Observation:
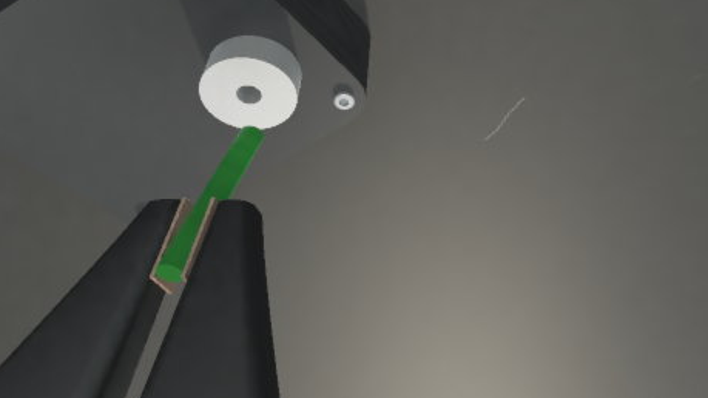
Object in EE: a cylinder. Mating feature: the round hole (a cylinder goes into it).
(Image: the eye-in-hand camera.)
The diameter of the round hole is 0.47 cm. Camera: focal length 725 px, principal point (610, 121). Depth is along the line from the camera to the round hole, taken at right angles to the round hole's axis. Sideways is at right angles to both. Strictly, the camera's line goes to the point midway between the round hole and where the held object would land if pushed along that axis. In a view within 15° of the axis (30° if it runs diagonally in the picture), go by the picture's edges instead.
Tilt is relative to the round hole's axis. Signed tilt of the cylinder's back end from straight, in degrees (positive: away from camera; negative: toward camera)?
+6°
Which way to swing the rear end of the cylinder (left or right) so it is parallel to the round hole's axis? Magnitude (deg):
Right, 11°
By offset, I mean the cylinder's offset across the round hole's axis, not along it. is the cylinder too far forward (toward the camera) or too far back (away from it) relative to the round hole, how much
too far back, 1 mm
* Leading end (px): (252, 133)
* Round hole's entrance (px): (249, 94)
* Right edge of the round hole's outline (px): (261, 97)
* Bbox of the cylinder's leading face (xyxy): [240, 125, 263, 142]
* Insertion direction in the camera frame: [-0.21, -0.62, 0.76]
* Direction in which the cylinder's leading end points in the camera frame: [0.00, -0.63, 0.77]
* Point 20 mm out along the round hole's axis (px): (230, 160)
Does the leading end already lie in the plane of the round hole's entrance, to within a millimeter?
No
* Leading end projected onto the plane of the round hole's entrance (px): (261, 100)
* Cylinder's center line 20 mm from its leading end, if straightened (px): (233, 207)
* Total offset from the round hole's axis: 3 mm
